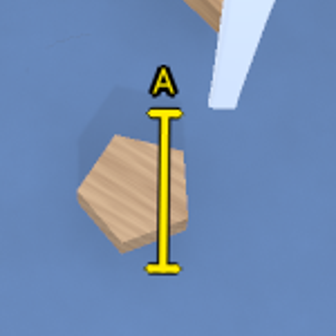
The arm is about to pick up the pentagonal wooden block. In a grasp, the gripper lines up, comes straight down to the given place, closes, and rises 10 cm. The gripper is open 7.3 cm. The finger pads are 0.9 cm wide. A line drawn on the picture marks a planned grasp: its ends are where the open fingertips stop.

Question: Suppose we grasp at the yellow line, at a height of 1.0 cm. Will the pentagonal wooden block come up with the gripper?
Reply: Yes.
